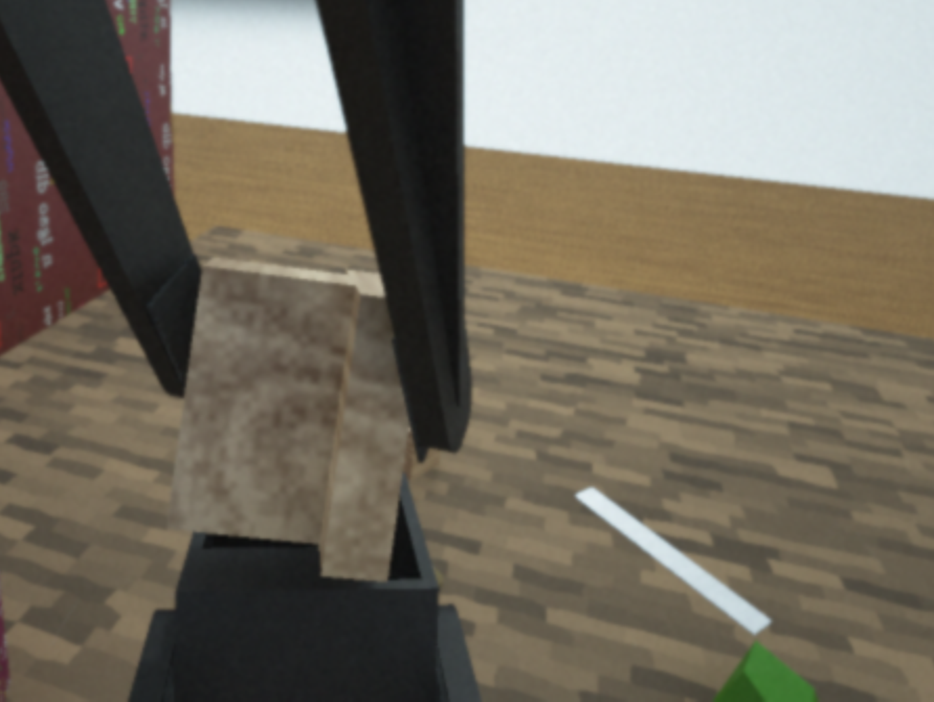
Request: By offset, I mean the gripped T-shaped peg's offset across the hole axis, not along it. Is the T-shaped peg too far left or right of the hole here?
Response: left
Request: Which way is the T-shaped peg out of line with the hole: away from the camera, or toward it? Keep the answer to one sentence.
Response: It is out of line toward the camera.
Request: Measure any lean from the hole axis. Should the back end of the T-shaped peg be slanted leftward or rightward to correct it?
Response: It should be slanted leftward.
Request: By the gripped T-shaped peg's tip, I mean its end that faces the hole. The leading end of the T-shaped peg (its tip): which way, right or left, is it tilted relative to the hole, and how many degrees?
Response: Left, 7°
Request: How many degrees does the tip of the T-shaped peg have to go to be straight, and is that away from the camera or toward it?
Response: 4°, away from the camera
